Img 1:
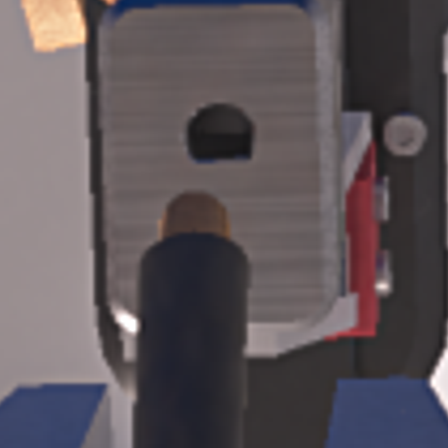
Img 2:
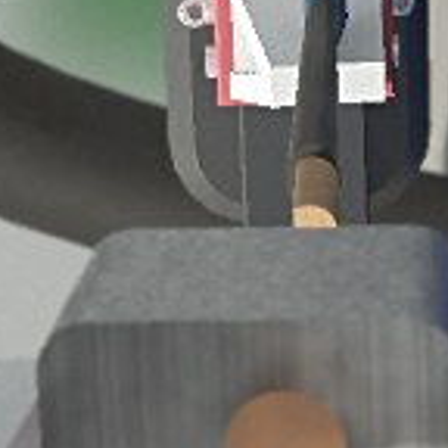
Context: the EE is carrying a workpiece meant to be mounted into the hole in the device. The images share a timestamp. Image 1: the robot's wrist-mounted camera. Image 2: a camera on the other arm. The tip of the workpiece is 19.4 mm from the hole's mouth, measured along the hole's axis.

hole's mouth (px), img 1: [219, 138]

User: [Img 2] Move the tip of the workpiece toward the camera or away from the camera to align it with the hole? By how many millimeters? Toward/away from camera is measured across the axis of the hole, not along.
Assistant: toward, 0.4 mm

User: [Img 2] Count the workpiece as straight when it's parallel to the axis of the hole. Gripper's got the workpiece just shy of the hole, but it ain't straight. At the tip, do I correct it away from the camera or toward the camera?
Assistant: Toward

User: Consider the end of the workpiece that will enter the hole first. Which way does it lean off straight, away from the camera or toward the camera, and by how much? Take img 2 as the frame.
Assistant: Away from the camera, 4°
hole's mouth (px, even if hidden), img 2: [307, 334]
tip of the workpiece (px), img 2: [310, 230]

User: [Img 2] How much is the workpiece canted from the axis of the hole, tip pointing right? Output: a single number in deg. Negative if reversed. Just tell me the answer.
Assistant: 4

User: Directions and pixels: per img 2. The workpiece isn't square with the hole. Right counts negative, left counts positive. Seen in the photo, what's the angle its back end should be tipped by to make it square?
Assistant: -4°
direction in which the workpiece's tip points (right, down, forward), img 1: [-0.10, -0.15, 0.98]
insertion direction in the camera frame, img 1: [-0.01, -0.09, 1.00]
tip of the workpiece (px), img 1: [195, 223]
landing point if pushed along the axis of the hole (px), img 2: [286, 334]
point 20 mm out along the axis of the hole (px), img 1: [193, 203]

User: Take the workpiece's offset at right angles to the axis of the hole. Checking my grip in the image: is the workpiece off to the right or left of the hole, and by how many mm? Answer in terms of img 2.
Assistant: Left, 1.5 mm
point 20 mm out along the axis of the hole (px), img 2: [328, 226]
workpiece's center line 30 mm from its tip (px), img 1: [189, 390]
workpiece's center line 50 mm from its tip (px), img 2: [321, 19]
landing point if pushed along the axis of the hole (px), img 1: [220, 157]
